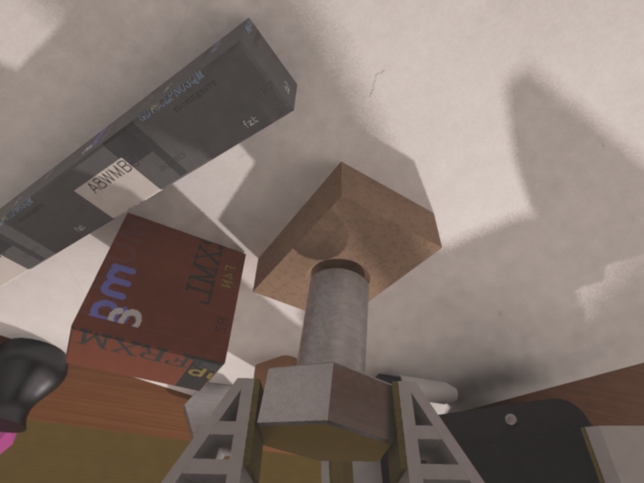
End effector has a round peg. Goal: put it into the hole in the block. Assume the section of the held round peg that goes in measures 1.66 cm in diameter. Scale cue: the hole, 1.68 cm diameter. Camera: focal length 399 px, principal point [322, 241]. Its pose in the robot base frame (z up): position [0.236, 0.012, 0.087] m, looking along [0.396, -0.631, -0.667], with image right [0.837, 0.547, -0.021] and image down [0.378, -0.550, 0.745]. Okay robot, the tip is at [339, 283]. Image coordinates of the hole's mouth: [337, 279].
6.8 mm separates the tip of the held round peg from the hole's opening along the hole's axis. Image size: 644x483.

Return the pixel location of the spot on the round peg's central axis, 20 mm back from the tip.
[332, 349]
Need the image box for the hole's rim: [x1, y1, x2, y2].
[310, 262, 365, 295]
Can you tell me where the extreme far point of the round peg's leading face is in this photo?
[339, 297]
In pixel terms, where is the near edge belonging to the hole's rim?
[337, 262]
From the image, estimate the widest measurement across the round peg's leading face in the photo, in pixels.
51
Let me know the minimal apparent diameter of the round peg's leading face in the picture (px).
29
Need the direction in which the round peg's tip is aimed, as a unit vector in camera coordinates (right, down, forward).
[0.12, -0.75, 0.65]
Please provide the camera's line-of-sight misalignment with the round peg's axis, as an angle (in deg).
55
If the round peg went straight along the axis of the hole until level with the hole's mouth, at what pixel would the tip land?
[339, 264]
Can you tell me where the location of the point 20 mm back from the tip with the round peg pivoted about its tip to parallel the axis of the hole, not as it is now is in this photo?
[340, 349]
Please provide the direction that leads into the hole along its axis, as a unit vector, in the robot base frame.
[0.00, 0.00, -1.00]
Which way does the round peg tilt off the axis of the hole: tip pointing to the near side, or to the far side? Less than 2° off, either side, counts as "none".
none
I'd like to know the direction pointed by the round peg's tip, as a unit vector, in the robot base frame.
[0.07, 0.07, -1.00]
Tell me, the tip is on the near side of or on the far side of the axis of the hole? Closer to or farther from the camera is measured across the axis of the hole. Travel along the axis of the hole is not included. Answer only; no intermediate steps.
Near side
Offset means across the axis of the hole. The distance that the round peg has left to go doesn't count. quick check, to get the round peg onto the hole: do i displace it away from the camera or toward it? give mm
away from the camera, 7.3 mm
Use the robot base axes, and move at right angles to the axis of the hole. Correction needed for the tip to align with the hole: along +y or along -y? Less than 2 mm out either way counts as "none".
-y
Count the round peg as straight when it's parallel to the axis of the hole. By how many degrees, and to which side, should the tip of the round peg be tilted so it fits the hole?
5° to the left
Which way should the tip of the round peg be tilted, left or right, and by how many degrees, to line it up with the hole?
Left, 5 degrees
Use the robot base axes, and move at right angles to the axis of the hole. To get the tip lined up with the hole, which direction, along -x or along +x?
+x
